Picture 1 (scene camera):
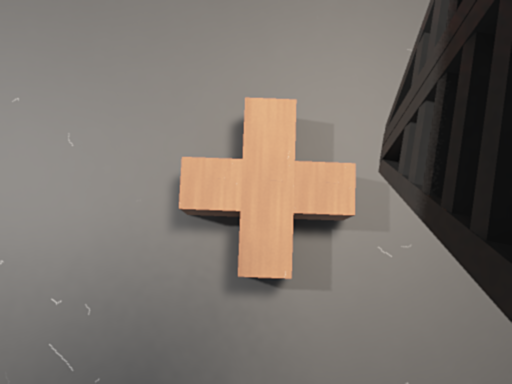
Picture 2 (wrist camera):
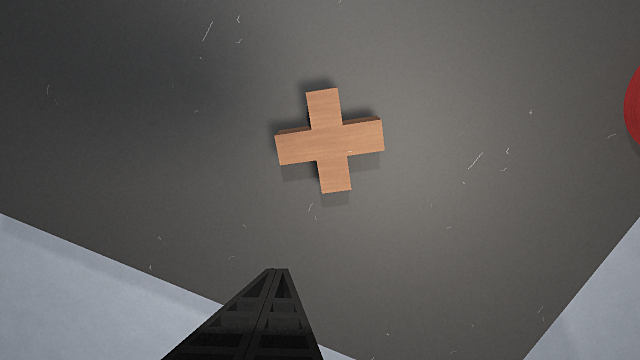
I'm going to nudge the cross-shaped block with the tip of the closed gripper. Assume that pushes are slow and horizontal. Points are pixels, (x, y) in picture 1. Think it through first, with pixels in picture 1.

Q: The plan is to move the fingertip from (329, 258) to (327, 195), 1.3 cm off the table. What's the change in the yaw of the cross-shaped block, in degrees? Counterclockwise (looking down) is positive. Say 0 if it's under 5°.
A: Center of mass: (266, 190)
Looking along the push, its line passes 2.7 cm right of the center of mass.
Pushing on the right turns it counterclockwise.
Answer: 22
